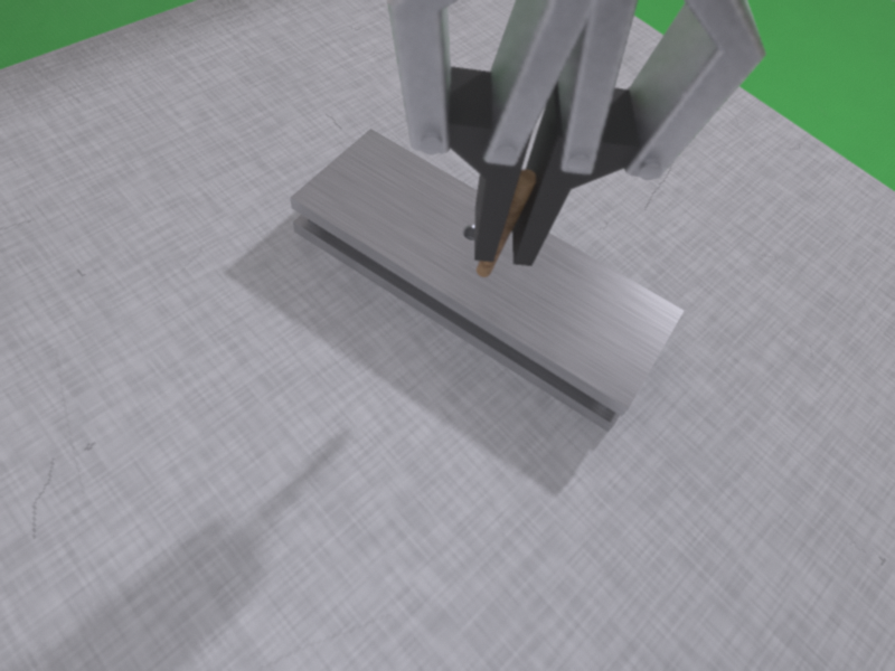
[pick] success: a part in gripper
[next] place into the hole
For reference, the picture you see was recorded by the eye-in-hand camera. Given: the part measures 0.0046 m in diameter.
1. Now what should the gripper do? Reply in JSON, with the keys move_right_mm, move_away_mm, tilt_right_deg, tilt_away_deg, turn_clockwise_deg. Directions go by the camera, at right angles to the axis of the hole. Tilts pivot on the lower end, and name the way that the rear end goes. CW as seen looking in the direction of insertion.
{"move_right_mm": -6.6, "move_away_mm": 26.6, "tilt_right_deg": -4, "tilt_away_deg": 10, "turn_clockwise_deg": 0}
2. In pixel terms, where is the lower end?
(483, 270)
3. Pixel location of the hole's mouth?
(472, 232)
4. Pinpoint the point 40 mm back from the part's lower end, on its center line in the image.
(518, 196)
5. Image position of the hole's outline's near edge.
(470, 239)
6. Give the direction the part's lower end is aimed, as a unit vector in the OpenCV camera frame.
[-0.15, 0.35, 0.93]
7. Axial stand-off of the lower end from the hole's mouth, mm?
15.7 mm
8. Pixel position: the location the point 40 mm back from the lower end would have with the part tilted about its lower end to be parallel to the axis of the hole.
(512, 171)
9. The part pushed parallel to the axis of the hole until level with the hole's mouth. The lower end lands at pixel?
(475, 300)
